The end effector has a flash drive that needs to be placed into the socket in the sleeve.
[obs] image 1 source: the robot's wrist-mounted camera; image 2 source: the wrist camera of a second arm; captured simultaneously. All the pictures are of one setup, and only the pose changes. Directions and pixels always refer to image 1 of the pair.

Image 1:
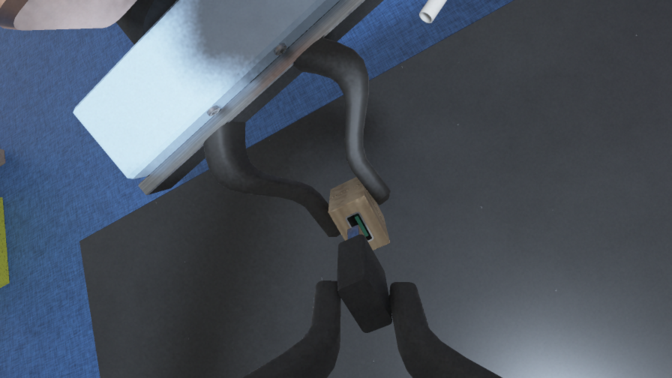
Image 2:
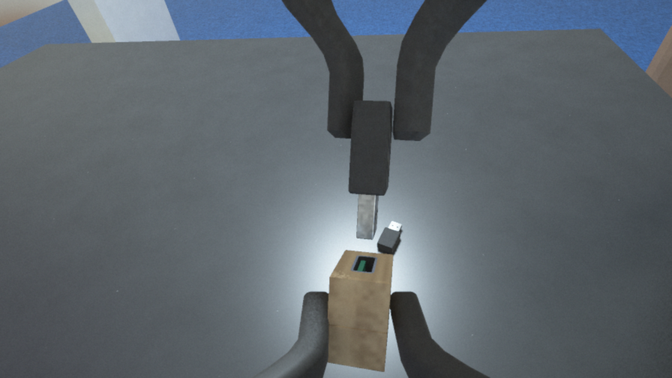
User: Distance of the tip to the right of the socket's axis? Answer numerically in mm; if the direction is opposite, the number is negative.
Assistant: 0

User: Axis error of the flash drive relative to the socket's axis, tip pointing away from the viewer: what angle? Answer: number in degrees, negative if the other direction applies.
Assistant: 0.0

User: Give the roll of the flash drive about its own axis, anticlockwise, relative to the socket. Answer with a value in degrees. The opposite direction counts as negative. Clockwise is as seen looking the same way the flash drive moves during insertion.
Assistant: 0.0
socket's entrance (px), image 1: x=359, y=228

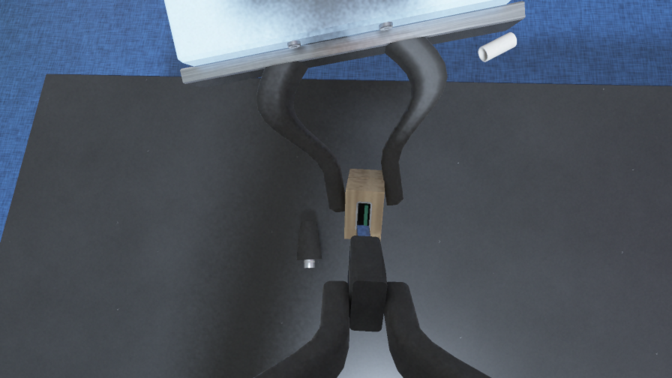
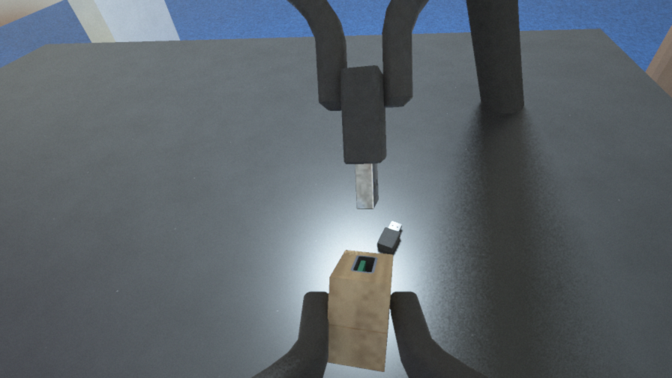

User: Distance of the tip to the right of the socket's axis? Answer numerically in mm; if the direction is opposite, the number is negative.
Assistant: 0

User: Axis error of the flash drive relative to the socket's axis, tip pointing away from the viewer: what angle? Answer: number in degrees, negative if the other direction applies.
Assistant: +2.9

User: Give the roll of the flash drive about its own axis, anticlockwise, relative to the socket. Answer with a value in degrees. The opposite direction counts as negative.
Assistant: -1.8
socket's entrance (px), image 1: x=363, y=216
